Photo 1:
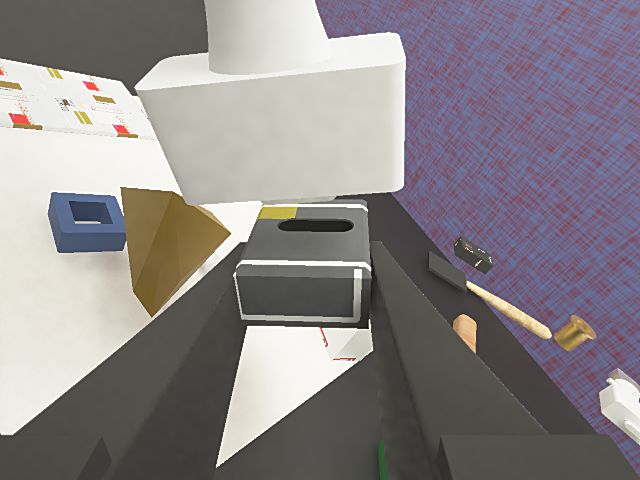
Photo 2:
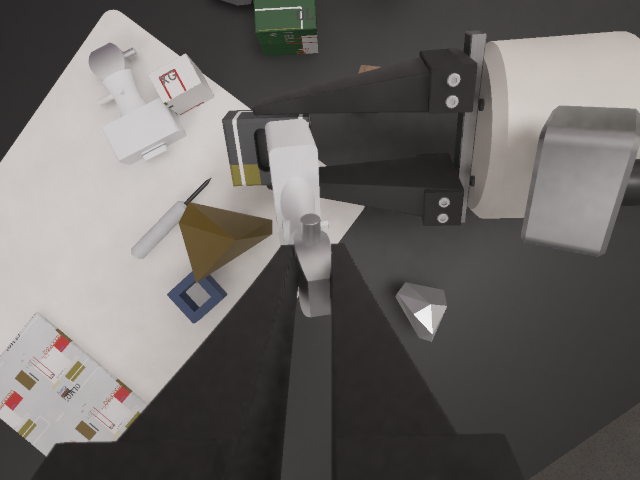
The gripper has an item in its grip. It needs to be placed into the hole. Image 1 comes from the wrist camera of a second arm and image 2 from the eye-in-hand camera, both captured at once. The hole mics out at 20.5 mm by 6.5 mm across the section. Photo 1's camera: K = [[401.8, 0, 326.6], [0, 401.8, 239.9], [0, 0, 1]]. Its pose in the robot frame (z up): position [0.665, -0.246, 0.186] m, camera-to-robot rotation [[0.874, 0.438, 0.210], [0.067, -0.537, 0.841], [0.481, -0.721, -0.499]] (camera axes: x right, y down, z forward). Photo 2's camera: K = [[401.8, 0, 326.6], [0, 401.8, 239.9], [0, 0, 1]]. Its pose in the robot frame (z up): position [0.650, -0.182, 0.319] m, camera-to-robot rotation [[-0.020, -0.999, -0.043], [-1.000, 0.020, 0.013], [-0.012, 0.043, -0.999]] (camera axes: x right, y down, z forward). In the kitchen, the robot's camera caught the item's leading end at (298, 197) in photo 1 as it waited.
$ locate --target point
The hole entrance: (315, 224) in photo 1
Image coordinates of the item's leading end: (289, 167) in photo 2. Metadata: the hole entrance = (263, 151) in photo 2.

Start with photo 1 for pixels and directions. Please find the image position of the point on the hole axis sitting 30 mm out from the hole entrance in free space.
(311, 115)
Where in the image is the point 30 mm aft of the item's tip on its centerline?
(271, 63)
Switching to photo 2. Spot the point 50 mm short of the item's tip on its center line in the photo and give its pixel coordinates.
(304, 234)
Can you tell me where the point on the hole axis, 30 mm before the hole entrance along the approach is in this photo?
(253, 177)
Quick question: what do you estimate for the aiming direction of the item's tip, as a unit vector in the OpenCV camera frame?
[-0.18, -0.59, 0.78]
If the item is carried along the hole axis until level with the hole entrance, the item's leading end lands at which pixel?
(291, 155)
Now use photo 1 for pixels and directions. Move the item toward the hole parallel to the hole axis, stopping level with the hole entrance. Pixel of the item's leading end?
(301, 251)
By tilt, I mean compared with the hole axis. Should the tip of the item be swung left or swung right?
It should be swung left.
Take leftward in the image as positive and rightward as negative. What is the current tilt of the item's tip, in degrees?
-6°
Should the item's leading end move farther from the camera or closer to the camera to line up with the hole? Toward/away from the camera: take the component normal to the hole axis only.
farther
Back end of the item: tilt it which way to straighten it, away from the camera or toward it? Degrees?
Away from the camera, 9°
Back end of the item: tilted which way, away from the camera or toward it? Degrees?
Toward the camera, 9°
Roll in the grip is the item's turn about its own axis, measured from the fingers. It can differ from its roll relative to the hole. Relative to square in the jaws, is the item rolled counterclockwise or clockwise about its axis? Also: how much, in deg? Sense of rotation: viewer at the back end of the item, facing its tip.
0°
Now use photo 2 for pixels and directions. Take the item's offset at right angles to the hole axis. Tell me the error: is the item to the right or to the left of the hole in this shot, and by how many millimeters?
To the right, 13 millimeters
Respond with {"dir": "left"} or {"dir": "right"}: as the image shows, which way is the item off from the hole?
{"dir": "right"}
